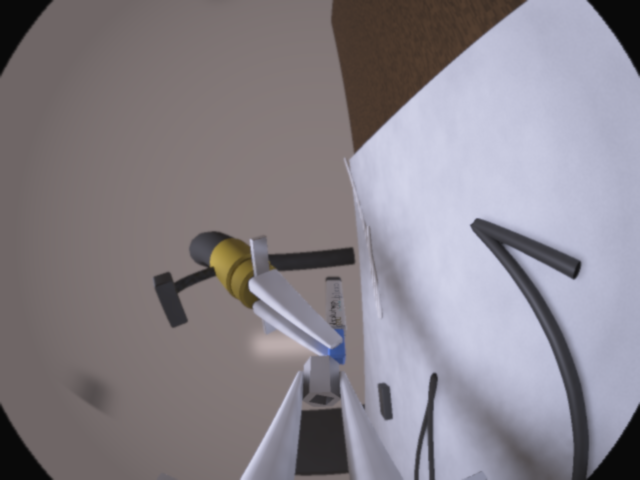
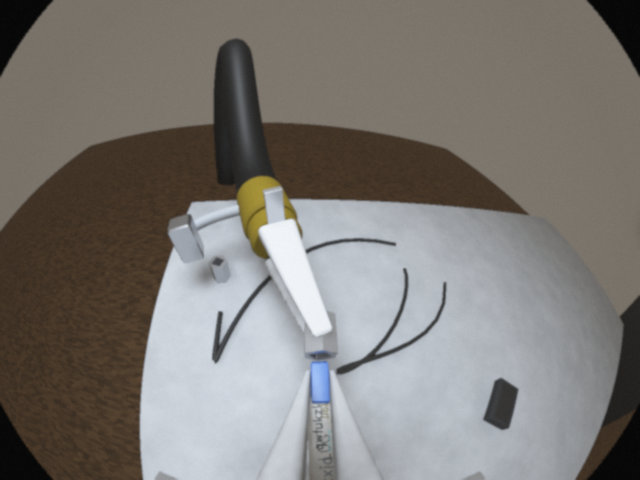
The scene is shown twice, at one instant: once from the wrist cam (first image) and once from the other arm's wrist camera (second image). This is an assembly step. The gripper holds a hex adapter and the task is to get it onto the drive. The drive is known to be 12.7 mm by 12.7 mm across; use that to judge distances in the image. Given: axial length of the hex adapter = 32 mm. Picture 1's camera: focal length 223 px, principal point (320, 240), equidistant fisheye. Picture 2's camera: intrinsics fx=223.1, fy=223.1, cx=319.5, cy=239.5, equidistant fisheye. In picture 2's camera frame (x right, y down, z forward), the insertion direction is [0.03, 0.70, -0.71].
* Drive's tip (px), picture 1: (337, 361)
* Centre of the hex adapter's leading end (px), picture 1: (321, 364)
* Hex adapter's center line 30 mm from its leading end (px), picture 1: (321, 398)
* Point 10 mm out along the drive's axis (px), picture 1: (337, 371)
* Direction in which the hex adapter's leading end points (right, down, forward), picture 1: [0.00, -0.37, 0.93]
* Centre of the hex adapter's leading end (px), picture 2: (320, 355)
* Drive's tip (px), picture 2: (319, 362)
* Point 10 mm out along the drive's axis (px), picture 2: (318, 350)
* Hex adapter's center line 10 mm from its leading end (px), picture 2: (320, 342)
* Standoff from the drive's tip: 2 mm
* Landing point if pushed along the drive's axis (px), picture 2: (320, 358)
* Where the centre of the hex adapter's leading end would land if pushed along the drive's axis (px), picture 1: (321, 362)
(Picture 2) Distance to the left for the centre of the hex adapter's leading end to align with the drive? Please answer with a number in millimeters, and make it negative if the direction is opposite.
1
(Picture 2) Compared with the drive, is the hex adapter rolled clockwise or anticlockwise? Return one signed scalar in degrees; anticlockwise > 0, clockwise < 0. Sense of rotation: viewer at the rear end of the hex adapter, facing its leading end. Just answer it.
-24.9
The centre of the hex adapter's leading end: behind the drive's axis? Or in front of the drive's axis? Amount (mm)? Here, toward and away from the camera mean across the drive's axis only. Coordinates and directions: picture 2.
In front, 12 mm
